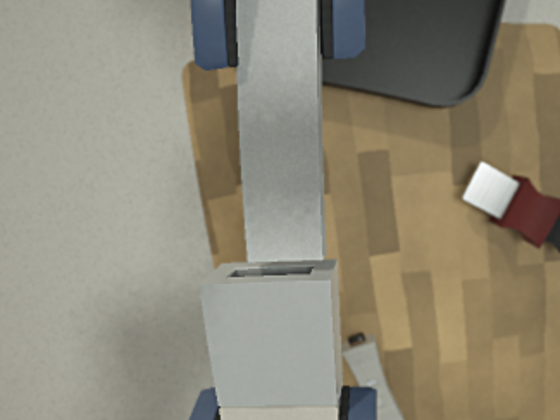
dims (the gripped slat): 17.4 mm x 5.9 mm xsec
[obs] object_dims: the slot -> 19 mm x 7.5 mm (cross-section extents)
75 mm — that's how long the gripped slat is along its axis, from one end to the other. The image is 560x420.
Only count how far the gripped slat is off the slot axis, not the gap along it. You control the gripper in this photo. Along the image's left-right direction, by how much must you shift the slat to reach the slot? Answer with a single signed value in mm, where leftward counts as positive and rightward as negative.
+4.0 mm
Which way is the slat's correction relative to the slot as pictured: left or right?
Left
